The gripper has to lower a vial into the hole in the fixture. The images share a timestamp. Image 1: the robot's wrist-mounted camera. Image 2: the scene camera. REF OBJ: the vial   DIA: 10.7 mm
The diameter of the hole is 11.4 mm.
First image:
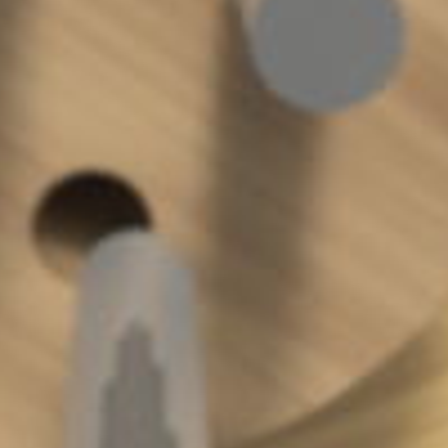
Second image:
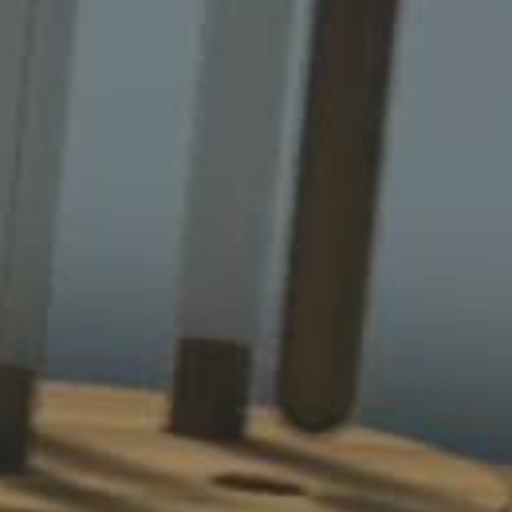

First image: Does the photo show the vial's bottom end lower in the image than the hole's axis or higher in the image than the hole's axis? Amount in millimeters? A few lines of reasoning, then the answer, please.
Tip at x=136, y=277, hole at x=92, y=231
Gap along the axis ≈ 5.5 mm
Pushed straight in, it lands at x=136, y=263
Its miss has a component of 32.2 px toward the bottom of the picture
Scale that way ≈ 10.52 px/mm
Offset = 32.2 / 10.52 = 3.1 mm
=> 3.1 mm lower

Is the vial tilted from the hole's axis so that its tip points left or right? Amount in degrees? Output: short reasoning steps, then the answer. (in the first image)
Tip at x=136, y=277
50 mm back along its center line: x=135, y=438
If it were straight, that would be at x=136, y=439
The difference has a component of 1.2 px left
At about 13.65 px/mm, that's 1.2 / 13.65 = 0.1 mm
Its rear end leans asin(0.1 / 50) = 0° that way
=> 0°
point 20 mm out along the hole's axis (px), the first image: x=88, y=282
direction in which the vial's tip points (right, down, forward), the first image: [0.00, -0.37, 0.93]
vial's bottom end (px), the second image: x=310, y=440
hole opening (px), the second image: x=260, y=484
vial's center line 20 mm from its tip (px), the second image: x=328, y=264
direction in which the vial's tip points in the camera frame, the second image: [-0.08, 0.99, 0.11]
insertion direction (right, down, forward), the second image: [-0.09, 0.99, 0.11]
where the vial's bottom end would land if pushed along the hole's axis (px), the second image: x=305, y=488
